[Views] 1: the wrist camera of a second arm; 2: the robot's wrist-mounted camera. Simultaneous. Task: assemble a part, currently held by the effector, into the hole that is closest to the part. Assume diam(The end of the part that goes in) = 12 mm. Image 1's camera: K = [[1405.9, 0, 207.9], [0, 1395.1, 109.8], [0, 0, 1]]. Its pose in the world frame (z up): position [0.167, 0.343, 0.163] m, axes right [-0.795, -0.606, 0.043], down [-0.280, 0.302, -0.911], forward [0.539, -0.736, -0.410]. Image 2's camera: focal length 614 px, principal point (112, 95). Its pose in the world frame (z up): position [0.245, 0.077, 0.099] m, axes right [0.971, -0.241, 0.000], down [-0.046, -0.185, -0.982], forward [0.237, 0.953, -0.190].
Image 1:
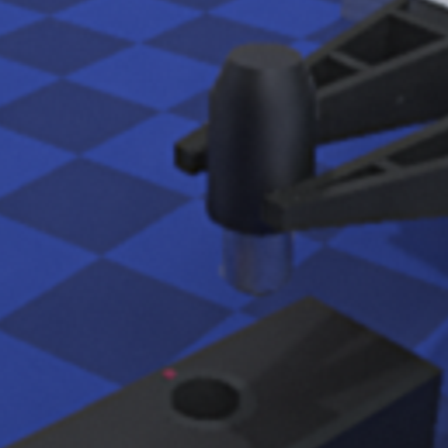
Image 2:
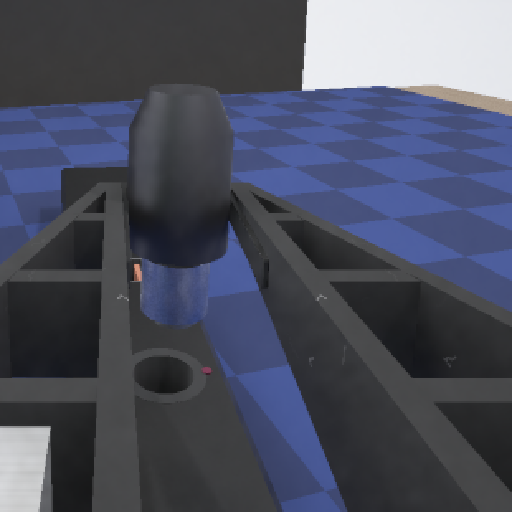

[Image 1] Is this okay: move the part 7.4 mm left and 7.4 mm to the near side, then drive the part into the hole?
Yes. It's already straight, so go ahead.
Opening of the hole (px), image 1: (205, 399)
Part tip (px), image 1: (256, 282)
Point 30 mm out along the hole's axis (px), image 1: (213, 245)
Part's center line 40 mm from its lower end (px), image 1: (265, 64)
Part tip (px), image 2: (173, 316)
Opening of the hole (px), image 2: (163, 374)
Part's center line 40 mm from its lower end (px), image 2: (182, 98)
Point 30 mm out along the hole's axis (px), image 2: (165, 235)
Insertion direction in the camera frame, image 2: [0.00, 0.98, 0.19]
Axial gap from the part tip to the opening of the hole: 19.1 mm
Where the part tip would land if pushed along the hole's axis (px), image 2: (171, 410)
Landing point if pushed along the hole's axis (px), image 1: (250, 376)
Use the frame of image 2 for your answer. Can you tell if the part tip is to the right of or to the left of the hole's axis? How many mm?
Right, 1.7 mm
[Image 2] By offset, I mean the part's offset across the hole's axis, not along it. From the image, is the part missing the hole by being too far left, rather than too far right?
No
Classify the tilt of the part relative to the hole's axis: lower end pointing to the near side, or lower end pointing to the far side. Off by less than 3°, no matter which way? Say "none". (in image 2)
none
